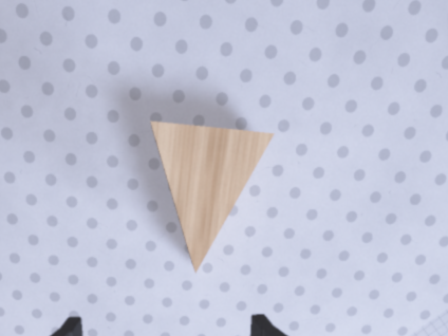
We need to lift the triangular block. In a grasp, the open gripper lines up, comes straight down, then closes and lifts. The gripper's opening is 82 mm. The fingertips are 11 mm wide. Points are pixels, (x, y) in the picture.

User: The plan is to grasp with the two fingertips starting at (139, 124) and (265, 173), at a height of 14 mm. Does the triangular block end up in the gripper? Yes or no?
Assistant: Yes
